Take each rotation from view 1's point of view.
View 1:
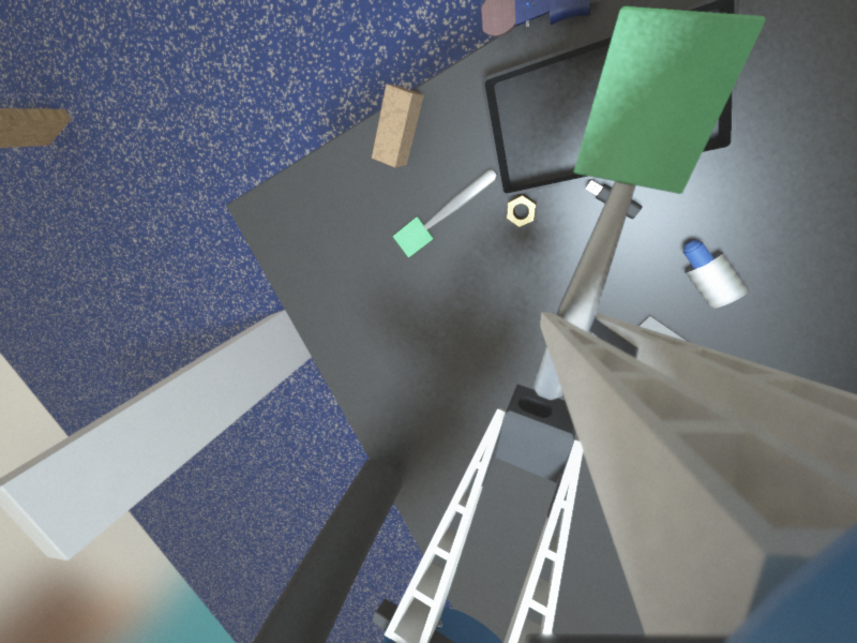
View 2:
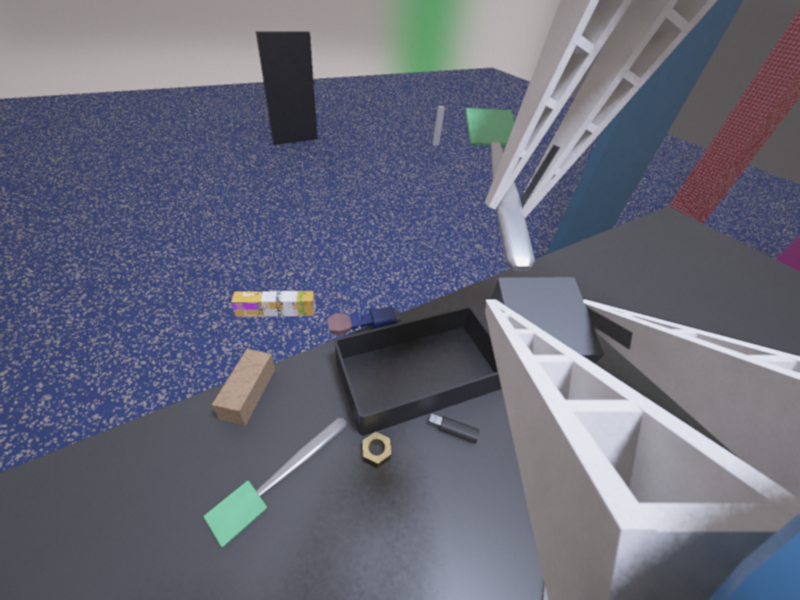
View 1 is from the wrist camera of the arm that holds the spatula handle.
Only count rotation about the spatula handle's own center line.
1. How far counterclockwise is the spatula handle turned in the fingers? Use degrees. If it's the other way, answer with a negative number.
-25
